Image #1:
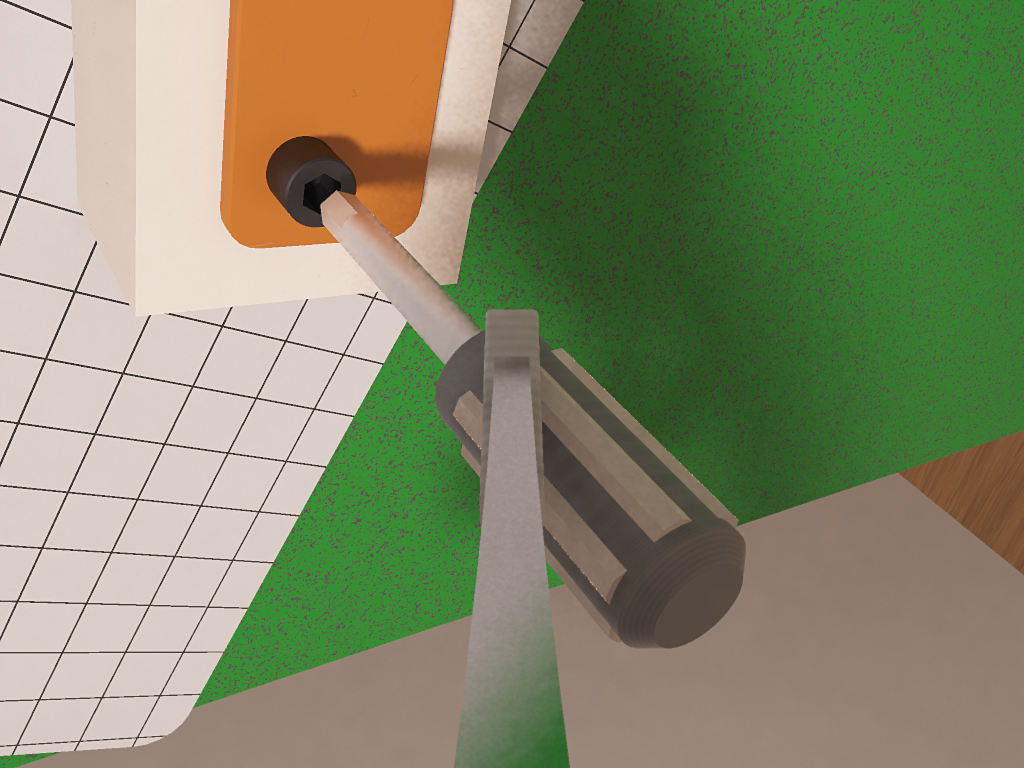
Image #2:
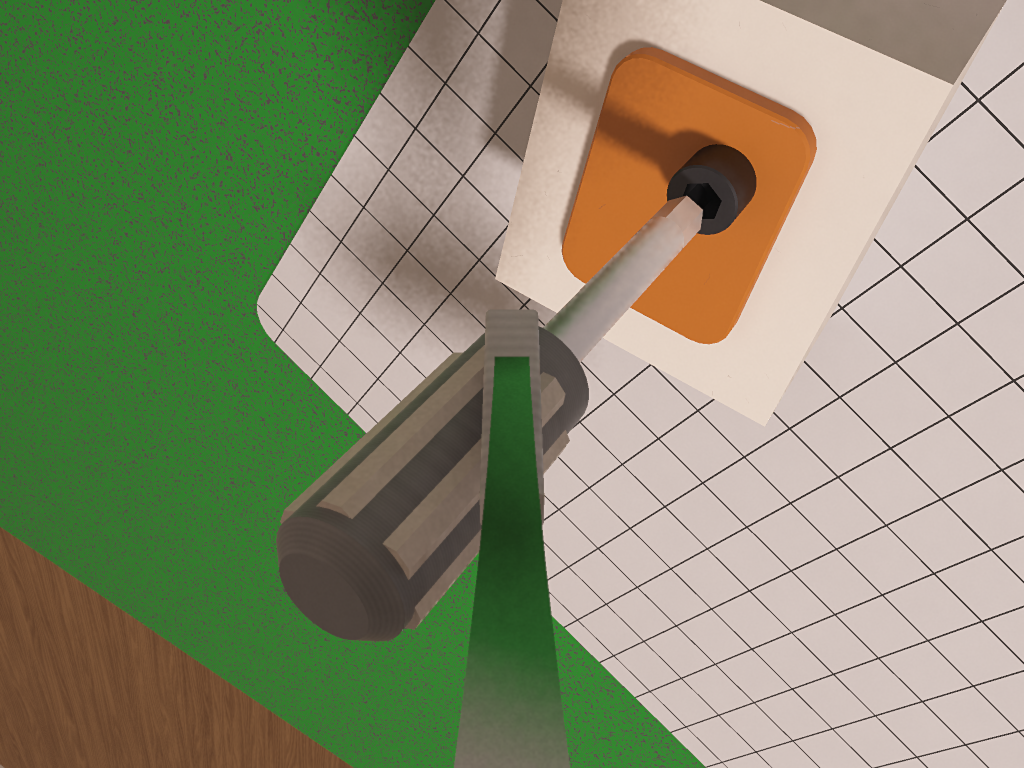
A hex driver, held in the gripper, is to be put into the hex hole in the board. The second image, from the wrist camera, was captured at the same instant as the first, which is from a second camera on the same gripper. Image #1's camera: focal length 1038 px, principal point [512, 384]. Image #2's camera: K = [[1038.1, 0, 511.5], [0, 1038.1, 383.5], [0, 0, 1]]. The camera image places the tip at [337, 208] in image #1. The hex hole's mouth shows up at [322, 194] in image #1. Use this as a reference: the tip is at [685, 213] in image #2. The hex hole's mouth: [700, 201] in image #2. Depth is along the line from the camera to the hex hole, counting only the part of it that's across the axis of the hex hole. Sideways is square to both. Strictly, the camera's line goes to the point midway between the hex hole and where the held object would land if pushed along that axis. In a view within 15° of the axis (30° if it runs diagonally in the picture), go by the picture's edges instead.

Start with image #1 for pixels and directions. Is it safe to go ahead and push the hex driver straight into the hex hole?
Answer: No. Roll the hex driver 13 degrees clockwise, as seen from its rear end. Then guide it straight in.
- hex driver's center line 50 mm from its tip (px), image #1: [466, 350]
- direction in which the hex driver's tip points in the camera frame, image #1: [-0.51, -0.55, 0.66]
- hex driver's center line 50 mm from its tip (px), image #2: [557, 349]
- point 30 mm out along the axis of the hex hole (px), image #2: [634, 274]
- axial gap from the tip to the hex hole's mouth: 6.2 mm
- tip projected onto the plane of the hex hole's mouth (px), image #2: [698, 199]
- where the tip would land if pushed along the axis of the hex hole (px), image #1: [325, 194]
